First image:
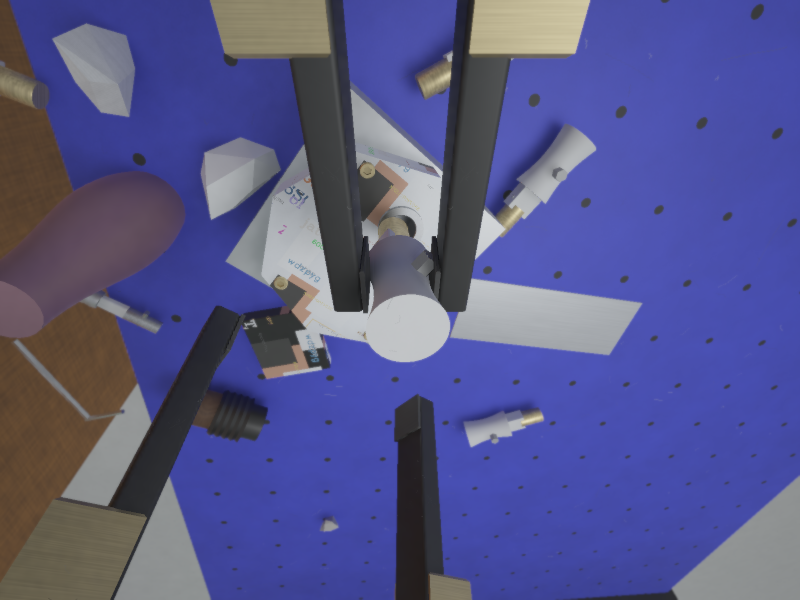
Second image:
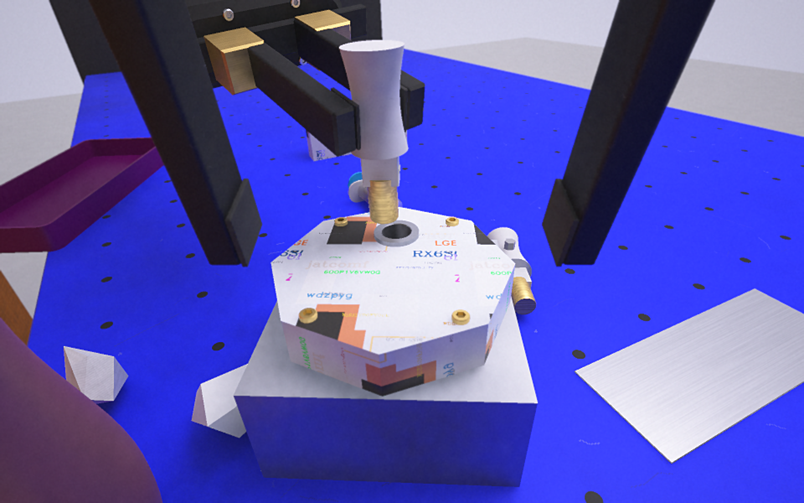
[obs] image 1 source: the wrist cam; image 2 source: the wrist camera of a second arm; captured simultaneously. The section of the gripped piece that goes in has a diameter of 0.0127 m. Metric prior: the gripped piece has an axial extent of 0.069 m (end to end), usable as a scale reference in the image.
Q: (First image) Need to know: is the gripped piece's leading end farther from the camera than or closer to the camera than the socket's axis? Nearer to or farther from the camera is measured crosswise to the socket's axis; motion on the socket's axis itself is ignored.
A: closer

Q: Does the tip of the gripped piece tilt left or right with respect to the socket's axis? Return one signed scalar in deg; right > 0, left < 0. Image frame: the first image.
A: 1

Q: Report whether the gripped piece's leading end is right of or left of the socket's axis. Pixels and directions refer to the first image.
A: left

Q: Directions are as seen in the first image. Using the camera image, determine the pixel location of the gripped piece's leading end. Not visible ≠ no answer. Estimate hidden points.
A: (392, 230)

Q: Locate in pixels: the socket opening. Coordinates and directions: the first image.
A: (401, 229)

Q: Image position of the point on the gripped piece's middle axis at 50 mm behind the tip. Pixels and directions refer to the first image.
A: (402, 293)

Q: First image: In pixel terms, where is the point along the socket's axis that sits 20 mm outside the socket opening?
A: (405, 248)

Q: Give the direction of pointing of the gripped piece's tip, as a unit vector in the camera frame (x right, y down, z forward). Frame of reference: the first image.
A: [-0.07, -0.54, 0.84]

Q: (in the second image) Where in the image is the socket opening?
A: (396, 230)

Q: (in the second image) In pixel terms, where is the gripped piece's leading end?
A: (384, 217)

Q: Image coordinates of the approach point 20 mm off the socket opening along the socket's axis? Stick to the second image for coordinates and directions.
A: (394, 190)

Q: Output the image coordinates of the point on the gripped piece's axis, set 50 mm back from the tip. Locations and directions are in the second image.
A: (375, 101)

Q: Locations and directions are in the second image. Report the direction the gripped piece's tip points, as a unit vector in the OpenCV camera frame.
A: [0.04, 0.83, 0.56]

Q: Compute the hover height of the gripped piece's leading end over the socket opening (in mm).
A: 7.4 mm

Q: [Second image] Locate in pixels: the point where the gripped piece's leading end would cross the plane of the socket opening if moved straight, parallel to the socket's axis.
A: (385, 231)

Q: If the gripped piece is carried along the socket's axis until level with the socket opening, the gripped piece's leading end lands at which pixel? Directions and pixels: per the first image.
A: (391, 224)
